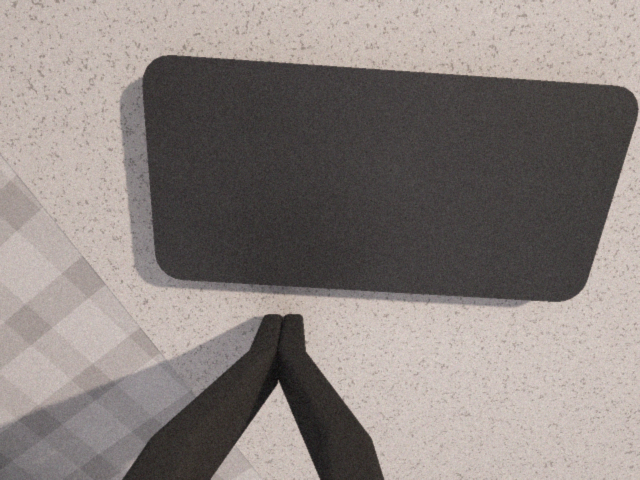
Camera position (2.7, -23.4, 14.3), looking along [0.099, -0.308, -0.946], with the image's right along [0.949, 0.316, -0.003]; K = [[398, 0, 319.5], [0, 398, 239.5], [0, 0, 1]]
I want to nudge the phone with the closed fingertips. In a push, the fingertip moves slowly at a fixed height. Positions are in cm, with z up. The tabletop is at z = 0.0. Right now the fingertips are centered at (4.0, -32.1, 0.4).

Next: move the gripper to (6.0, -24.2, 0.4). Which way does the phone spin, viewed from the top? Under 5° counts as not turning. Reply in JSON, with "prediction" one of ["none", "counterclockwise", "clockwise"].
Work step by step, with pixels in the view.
The push goes from (283, 332) to (404, 160).
In the view, it goes mostly up.
The center of mass is at (380, 188).
The push's line passes through the center of mass.
Pushing up, through the center of mass, slides it with almost no turn.
Answer: {"prediction": "none"}
